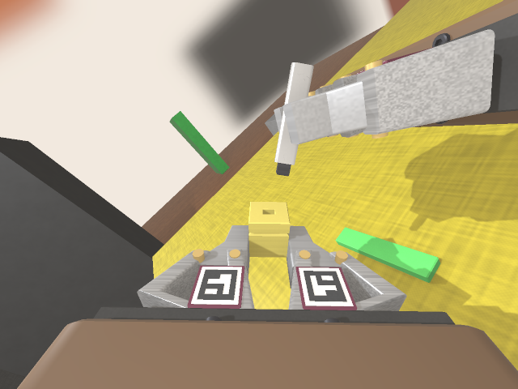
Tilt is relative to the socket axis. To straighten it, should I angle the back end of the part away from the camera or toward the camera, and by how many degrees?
Toward the camera, 20 degrees
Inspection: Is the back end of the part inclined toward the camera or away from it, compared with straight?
The back end is inclined 20° away from the camera.
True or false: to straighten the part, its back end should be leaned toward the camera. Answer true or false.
true
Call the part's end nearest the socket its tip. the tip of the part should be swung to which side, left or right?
right
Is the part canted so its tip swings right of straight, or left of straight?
Left
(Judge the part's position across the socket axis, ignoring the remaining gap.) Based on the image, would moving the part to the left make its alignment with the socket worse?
No
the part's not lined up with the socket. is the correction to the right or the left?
to the left
